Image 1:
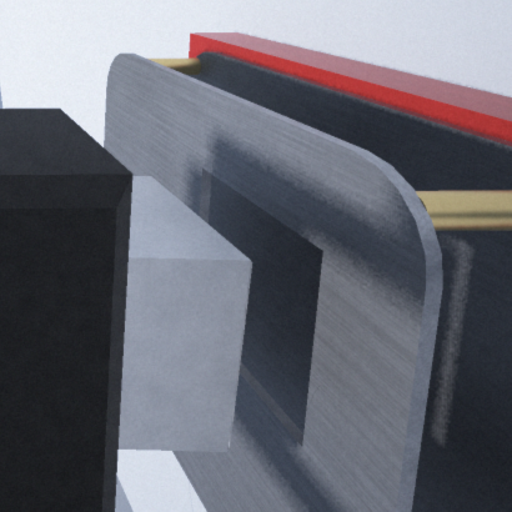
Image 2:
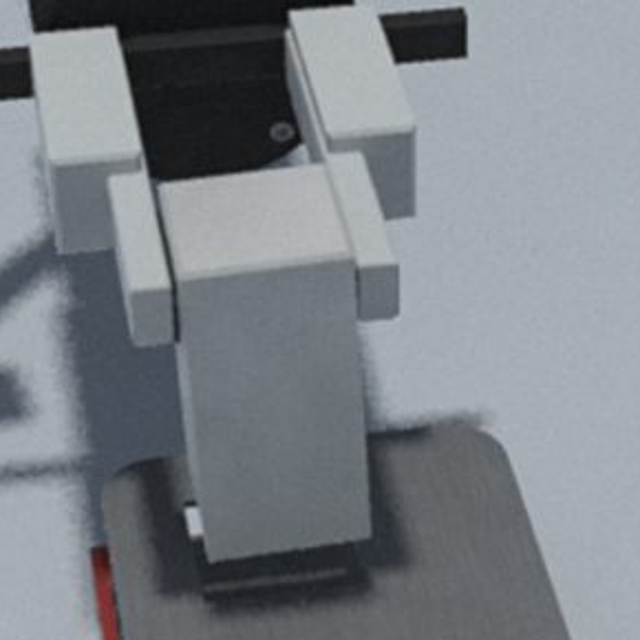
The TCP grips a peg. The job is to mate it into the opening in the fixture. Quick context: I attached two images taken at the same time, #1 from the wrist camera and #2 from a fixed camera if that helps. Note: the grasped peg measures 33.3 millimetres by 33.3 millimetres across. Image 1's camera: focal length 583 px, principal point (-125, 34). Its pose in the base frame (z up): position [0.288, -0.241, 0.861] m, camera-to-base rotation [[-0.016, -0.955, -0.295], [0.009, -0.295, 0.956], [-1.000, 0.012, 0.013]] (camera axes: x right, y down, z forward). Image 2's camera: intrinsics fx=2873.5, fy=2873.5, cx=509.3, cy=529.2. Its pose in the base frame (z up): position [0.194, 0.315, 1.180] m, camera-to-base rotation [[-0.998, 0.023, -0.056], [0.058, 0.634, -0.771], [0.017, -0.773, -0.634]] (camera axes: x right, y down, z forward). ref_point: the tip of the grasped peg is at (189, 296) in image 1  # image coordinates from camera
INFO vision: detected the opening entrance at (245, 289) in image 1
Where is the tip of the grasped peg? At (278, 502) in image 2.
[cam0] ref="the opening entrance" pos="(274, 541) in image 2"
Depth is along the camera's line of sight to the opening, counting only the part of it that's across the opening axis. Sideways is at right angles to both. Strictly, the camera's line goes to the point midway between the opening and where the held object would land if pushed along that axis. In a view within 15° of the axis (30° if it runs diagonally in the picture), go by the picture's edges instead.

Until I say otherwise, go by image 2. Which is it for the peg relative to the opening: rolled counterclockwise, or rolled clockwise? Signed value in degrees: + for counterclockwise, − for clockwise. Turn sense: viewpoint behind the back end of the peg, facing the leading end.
0
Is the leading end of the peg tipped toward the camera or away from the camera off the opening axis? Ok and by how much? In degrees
0°
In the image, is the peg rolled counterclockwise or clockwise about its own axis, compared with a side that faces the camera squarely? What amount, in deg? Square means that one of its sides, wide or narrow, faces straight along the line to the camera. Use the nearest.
counterclockwise, 5°
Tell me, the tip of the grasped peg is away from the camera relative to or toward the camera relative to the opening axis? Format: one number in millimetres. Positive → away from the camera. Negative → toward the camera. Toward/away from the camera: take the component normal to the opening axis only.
0.2
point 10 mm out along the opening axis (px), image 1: (191, 289)
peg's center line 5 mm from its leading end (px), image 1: (163, 295)
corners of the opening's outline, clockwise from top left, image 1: (202, 168), (323, 250), (302, 447), (191, 316)
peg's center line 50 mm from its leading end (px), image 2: (261, 305)
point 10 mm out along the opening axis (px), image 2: (272, 504)
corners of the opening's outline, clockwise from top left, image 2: (183, 501), (340, 483), (367, 583), (203, 603)
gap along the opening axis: 10.3 mm
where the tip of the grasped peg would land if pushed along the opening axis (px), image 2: (280, 540)
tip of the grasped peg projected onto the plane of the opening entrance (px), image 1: (245, 296)
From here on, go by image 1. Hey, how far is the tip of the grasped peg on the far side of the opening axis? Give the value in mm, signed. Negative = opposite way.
0.6
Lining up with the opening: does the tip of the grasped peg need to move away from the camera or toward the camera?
toward
